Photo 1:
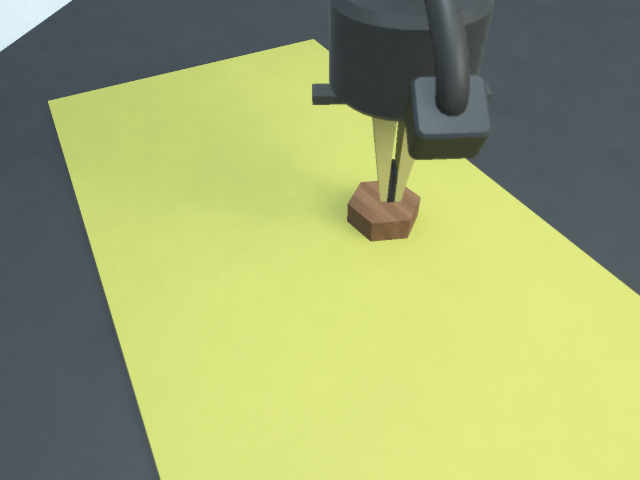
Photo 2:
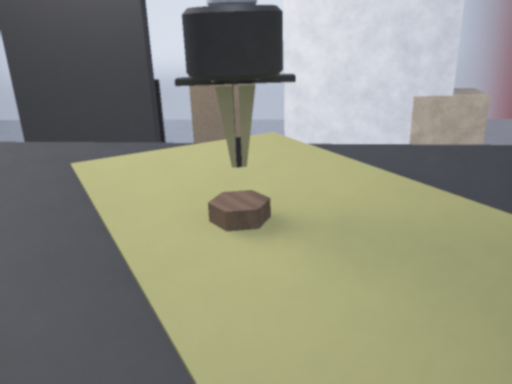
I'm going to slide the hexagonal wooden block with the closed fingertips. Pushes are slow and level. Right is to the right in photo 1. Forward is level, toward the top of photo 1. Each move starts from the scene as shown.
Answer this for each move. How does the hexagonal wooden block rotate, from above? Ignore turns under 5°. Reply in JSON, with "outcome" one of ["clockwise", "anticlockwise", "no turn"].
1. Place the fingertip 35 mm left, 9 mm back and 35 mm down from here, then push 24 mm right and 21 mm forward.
{"outcome": "no turn"}
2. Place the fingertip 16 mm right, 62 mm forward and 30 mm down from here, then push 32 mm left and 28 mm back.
{"outcome": "anticlockwise"}
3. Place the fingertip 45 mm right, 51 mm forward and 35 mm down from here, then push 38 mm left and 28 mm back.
{"outcome": "clockwise"}
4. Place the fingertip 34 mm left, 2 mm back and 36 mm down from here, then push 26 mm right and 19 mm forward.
{"outcome": "no turn"}
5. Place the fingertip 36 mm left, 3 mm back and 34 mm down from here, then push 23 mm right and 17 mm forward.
{"outcome": "no turn"}
